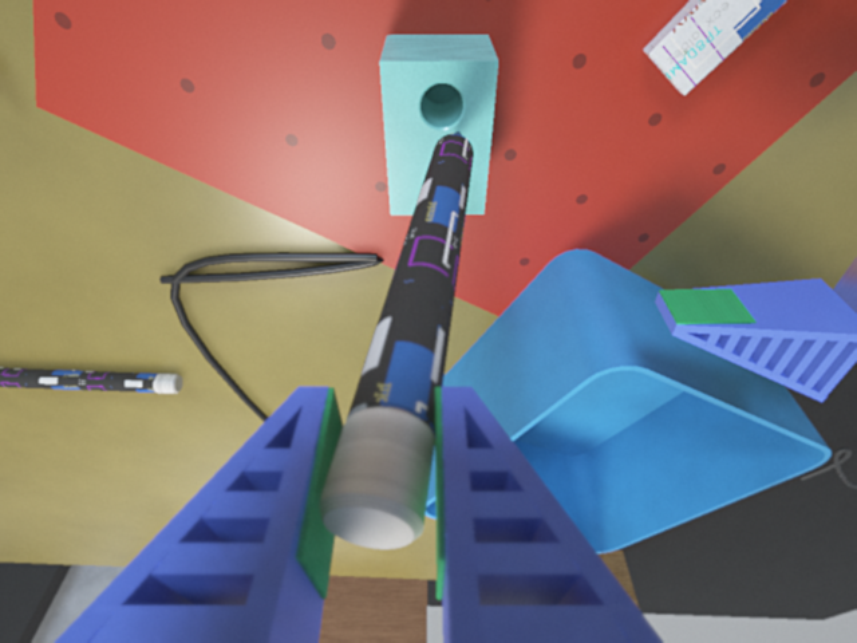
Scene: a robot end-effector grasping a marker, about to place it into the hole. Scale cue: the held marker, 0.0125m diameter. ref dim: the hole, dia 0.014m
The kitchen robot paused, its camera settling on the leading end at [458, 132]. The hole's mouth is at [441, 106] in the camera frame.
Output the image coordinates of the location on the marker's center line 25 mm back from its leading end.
[451, 161]

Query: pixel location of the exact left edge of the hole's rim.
[420, 109]

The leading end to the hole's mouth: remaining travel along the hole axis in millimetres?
0 mm

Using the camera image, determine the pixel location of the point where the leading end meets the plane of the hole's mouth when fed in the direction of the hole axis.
[458, 132]

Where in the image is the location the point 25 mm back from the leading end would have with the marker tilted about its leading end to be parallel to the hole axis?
[462, 166]

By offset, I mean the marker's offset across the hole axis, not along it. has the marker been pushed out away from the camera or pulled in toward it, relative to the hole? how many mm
pushed out away from the camera, 9 mm

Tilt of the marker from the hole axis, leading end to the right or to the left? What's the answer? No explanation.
right

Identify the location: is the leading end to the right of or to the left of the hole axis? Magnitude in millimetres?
right, 5 mm

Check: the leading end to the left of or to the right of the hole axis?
right

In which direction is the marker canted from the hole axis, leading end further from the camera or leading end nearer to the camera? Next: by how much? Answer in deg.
further, 4°
